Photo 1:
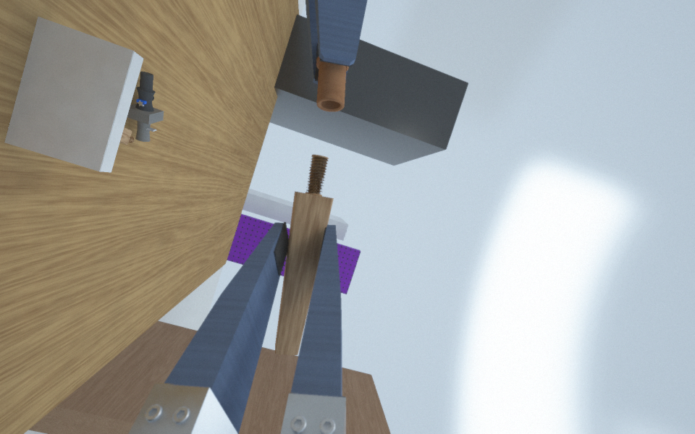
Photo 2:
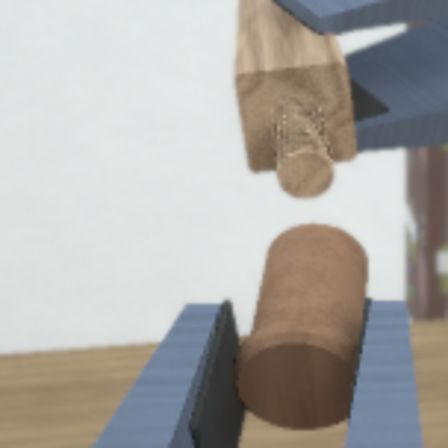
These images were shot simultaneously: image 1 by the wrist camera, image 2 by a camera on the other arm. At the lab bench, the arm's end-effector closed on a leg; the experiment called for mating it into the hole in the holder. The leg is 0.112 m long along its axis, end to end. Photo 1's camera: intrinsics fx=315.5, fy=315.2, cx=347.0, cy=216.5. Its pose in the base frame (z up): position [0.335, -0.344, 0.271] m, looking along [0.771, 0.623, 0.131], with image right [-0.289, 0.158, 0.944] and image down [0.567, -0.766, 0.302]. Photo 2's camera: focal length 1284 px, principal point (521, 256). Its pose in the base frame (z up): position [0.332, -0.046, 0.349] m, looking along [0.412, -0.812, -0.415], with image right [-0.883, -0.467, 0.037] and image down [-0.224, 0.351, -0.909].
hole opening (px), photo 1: (330, 106)
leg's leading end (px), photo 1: (320, 156)
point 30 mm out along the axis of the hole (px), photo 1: (327, 158)
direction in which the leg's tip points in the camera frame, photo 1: [0.18, -0.98, -0.04]
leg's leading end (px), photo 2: (305, 175)
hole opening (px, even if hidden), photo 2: (318, 262)
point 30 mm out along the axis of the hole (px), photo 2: (334, 151)
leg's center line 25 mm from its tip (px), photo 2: (296, 111)
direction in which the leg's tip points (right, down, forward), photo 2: [0.21, 0.53, -0.82]
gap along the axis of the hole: 0.028 m
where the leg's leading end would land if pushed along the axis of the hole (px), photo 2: (287, 280)
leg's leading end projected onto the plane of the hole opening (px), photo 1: (323, 109)

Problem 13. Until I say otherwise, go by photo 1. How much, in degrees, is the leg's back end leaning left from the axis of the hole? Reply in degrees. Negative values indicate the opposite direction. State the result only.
7

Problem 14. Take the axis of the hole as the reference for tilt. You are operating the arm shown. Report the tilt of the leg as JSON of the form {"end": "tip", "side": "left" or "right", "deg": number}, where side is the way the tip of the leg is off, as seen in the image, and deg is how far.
{"end": "tip", "side": "right", "deg": 7}

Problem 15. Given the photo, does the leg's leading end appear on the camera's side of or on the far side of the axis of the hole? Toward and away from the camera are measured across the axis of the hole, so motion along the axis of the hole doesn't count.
far side

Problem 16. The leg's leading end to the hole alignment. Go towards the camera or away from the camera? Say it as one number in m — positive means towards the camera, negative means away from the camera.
0.005

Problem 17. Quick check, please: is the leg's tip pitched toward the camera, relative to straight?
Yes

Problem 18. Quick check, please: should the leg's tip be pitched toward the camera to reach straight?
No

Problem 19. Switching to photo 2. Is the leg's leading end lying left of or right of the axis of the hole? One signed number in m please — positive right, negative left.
-0.004

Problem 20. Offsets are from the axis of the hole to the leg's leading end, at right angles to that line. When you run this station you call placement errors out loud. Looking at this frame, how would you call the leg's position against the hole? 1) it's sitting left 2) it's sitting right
1

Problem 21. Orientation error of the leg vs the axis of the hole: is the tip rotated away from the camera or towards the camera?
towards

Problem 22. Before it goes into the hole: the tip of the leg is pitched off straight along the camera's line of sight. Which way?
Toward the lens

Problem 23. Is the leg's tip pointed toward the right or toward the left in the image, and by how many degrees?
Toward the right, 9°

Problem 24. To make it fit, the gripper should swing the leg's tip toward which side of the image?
Left

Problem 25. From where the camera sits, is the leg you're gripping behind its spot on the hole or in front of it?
Behind

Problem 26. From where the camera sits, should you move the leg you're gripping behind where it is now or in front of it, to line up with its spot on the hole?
In front
